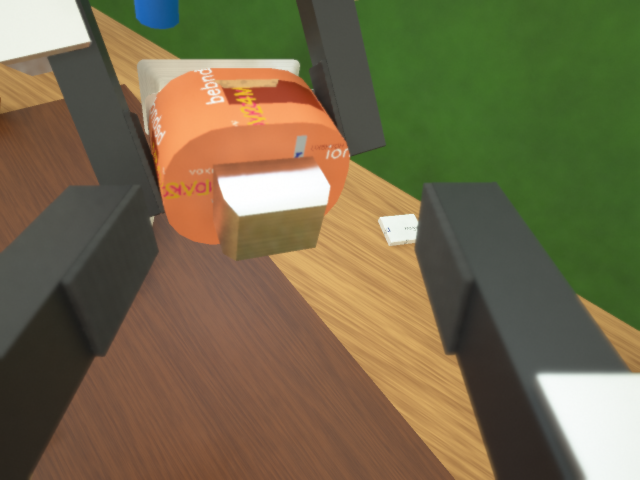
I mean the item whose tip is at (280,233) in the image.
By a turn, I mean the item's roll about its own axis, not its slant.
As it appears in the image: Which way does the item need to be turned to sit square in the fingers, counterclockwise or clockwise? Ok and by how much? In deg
counterclockwise, 14°
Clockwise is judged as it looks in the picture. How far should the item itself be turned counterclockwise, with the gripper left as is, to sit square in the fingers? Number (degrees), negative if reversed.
14
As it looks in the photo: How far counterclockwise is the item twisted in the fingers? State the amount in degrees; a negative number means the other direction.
-14
